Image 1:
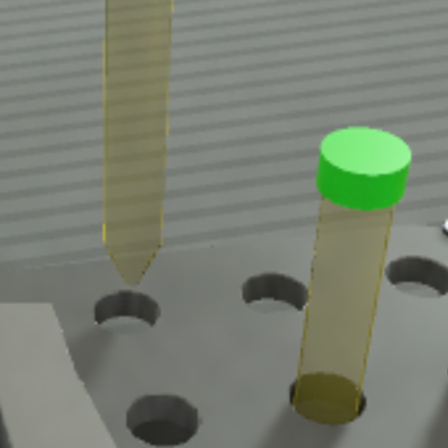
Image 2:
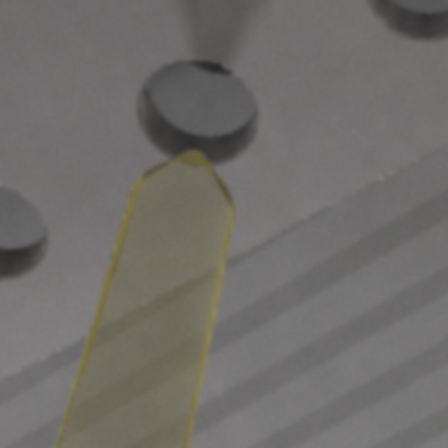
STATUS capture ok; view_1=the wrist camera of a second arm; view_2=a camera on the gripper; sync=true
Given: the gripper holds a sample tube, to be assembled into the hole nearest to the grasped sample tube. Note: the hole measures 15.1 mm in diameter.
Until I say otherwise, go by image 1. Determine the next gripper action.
Move the sample tube 1.2 mm left and 3.3 mm toward the camera. Then slide it straight in.
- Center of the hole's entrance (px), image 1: [125, 311]
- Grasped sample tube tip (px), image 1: [131, 281]
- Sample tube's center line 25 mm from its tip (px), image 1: [133, 191]
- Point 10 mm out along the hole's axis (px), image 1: [126, 277]
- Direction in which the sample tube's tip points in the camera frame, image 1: [0.05, 0.80, 0.59]
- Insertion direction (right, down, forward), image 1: [0.05, 0.80, 0.59]
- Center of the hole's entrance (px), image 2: [198, 113]
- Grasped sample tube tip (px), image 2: [193, 161]
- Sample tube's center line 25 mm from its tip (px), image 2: [167, 266]
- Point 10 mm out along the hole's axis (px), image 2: [188, 151]
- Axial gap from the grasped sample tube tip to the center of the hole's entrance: 6.3 mm
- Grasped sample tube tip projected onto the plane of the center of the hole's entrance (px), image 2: [199, 137]
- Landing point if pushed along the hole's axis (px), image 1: [131, 302]
